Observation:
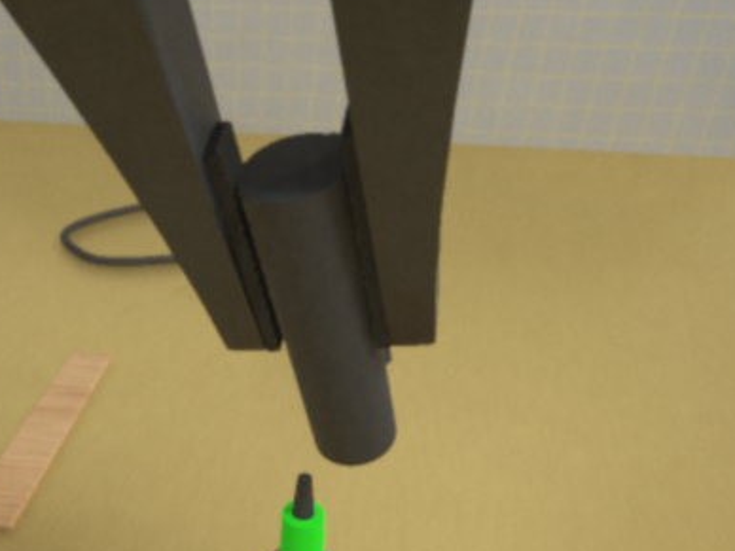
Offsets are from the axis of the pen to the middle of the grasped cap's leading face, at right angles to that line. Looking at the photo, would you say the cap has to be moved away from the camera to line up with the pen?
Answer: Yes

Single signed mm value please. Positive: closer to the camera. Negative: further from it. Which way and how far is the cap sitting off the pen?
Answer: 2

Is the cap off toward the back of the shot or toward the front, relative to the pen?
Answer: Toward the front

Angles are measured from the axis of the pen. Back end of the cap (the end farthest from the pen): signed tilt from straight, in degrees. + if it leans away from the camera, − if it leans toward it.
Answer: -16°

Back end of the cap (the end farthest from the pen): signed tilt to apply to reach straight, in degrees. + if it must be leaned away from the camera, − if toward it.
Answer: 16°

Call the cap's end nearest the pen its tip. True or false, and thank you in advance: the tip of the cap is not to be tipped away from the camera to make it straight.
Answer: True

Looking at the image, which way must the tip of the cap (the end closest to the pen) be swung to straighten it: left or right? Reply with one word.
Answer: left

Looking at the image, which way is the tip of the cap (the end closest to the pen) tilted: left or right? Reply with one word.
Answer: right

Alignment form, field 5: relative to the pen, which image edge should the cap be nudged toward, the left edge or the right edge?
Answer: Left edge

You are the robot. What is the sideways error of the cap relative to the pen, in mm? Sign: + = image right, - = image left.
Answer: +8 mm

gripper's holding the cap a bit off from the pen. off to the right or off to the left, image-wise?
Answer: to the right
